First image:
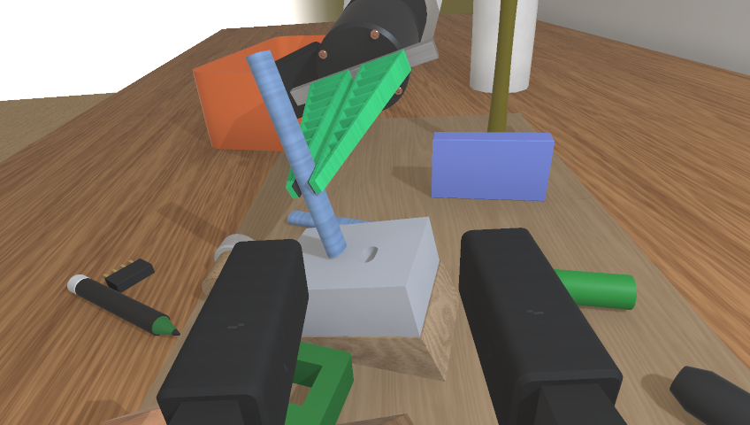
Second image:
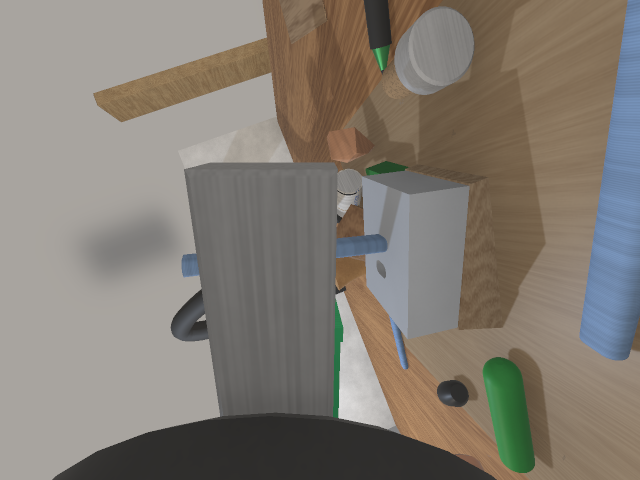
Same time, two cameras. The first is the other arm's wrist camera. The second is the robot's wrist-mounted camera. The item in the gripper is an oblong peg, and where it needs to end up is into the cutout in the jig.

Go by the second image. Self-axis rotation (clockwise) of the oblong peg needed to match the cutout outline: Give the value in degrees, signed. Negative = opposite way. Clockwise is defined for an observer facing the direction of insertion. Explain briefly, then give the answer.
Across its leading end, its midline runs from (380, 249) to (381, 235)
Matched to the cutout, that would run from (380, 249) to (381, 235)
So it's rolled about 0°
Answer: 0

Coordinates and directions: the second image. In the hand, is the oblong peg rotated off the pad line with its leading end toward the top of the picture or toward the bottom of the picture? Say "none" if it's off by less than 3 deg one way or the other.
none

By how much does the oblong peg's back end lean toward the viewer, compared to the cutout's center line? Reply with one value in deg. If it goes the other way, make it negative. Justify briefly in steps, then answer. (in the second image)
If it were straight, the oblong peg would be seen about 69° from end-on
It's seen about 62° from end-on
Its back end leans 69 - 62 = 7° toward the viewer, so its leading end points away from the viewer
Answer: +7

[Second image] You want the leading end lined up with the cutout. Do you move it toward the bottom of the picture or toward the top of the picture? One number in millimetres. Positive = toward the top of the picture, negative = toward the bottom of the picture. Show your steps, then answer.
Leading end at (381, 242), cutout at (380, 268)
Gap along the axis ≈ 0.8 mm
Pushed straight in, it lands at (382, 242)
Its miss has a component of 25.5 px toward the top of the picture
Scale that way ≈ 2.03 px/mm
Offset = 25.5 / 2.03 = 12.6 mm
Answer: -12.6

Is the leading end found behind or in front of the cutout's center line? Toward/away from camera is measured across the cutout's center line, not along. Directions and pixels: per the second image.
In front
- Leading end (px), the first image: (337, 251)
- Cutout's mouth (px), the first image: (368, 254)
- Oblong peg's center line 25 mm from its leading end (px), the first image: (317, 200)
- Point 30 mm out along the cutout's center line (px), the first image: (347, 192)
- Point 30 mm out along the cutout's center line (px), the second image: (323, 279)
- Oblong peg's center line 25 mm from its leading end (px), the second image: (332, 248)
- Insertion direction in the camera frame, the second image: [0.97, -0.16, 0.17]
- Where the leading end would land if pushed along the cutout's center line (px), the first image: (338, 252)
